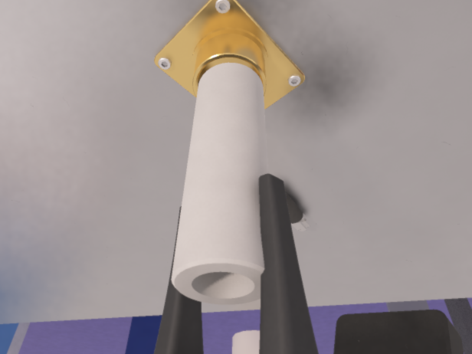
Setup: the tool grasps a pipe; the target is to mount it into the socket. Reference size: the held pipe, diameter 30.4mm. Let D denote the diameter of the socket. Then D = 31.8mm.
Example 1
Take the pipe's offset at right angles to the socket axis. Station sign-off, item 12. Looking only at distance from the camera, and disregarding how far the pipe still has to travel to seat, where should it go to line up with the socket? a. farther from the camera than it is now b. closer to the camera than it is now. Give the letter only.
a
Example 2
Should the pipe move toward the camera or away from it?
away
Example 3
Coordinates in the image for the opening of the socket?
(229, 87)
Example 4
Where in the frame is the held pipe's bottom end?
(230, 91)
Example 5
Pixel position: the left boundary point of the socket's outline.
(197, 86)
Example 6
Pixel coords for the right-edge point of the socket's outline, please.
(261, 88)
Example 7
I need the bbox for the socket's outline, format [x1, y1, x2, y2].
[197, 58, 261, 112]
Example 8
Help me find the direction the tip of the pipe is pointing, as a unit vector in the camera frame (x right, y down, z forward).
[0.03, -0.76, 0.65]
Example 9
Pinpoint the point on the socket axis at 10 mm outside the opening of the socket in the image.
(228, 99)
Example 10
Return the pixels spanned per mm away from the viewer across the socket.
1.7
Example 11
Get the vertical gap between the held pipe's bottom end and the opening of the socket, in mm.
12 mm
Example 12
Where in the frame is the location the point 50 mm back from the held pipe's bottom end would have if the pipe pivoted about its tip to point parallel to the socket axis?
(227, 172)
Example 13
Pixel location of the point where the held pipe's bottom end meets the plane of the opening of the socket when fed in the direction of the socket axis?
(231, 77)
